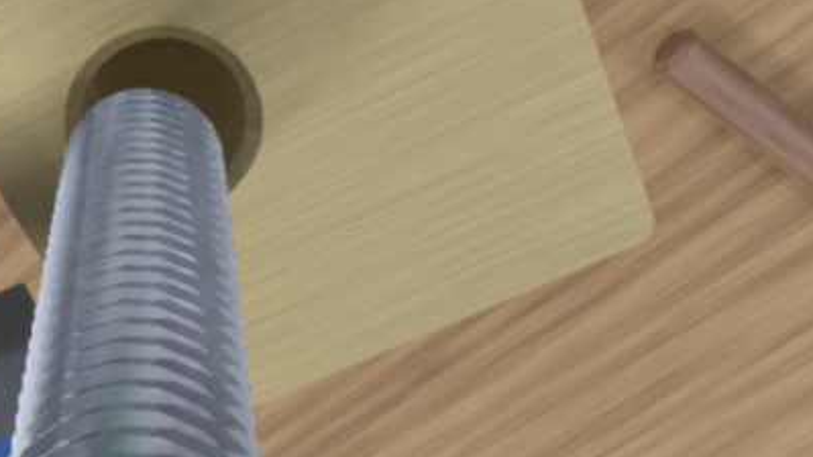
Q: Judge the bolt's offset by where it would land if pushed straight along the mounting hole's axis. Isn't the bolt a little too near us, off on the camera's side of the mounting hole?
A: No
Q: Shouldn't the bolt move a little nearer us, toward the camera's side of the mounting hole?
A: Yes
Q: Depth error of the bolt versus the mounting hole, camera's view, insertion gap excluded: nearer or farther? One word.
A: farther
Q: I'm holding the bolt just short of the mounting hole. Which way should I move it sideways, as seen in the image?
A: Right.
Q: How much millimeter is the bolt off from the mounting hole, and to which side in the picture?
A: 2.2 mm to the left
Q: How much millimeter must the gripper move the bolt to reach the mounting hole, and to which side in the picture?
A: 2.2 mm to the right
